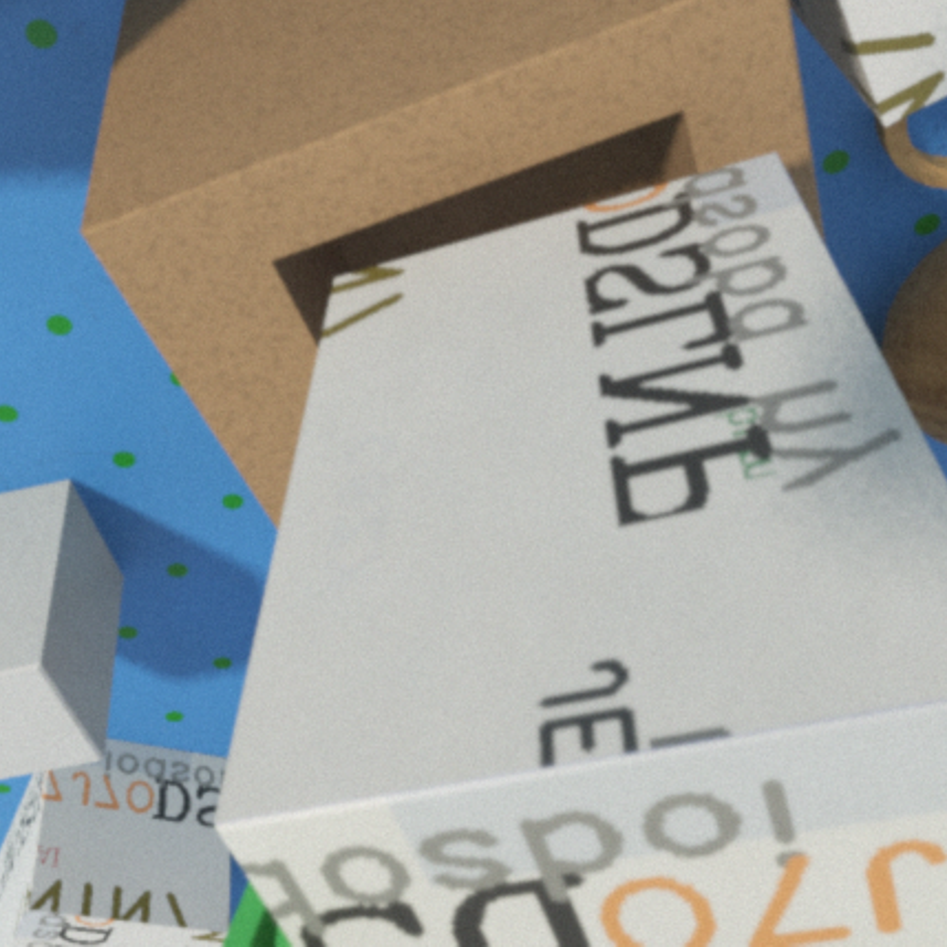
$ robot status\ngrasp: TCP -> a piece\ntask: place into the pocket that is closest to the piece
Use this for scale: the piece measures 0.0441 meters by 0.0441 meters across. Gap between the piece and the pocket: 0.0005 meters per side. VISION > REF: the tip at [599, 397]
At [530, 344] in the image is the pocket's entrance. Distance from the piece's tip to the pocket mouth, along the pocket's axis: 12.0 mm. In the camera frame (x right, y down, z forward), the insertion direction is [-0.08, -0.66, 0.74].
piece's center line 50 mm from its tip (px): [652, 776]
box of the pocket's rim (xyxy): [270, 109, 753, 523]
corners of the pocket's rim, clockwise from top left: [270, 261], [684, 109], [753, 415], [412, 523]
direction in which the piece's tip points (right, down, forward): [0.07, -0.56, 0.82]
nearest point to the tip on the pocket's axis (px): [549, 413]
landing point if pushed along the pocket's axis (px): [577, 328]

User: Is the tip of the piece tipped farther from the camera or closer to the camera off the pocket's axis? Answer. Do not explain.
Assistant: farther

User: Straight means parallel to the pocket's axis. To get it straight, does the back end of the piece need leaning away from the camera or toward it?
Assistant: Away from the camera

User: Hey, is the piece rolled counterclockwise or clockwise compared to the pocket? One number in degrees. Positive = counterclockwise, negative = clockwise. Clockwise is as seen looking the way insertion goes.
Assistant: -1.2

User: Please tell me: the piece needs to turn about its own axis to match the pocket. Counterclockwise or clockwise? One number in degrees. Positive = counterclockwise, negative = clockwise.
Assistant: 1.2

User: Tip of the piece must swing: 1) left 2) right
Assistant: 1

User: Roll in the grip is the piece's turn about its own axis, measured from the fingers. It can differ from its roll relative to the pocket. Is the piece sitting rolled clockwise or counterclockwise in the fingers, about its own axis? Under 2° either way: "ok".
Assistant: counterclockwise
